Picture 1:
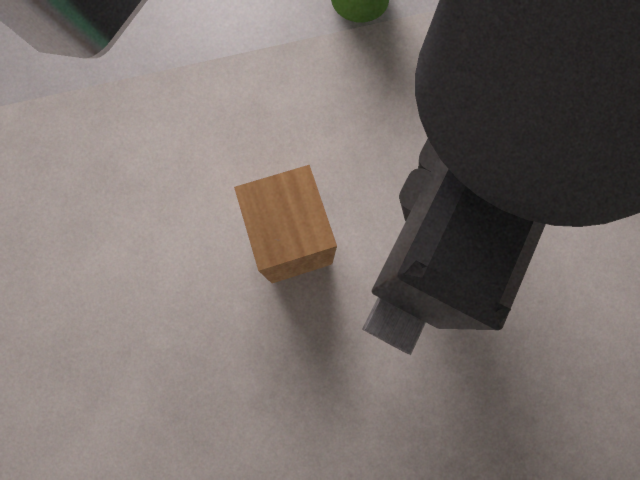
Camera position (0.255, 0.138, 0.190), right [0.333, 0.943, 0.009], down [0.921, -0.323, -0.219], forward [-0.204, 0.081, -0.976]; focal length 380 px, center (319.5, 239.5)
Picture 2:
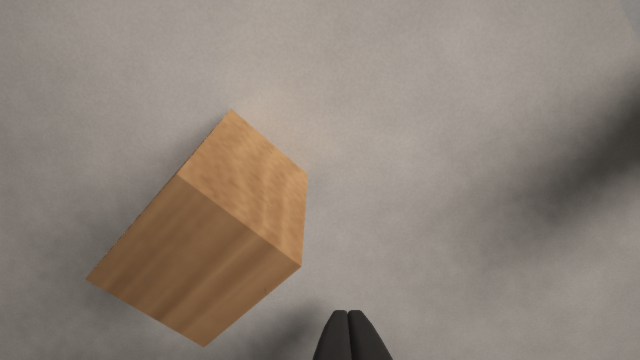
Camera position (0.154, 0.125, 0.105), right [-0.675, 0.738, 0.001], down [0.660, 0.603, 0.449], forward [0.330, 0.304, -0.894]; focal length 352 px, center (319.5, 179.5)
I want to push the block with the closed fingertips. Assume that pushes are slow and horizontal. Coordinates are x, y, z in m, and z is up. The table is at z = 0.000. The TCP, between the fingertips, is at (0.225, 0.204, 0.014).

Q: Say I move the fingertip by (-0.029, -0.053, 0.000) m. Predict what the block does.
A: It slides, and turns counterclockwise by about 45° (seen from above).

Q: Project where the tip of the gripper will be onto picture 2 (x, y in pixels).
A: (285, 188)

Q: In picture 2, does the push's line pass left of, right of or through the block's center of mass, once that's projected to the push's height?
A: Right of it

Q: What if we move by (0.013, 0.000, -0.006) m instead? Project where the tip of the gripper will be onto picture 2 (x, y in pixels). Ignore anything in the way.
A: (322, 331)

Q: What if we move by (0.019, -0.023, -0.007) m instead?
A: (267, 308)
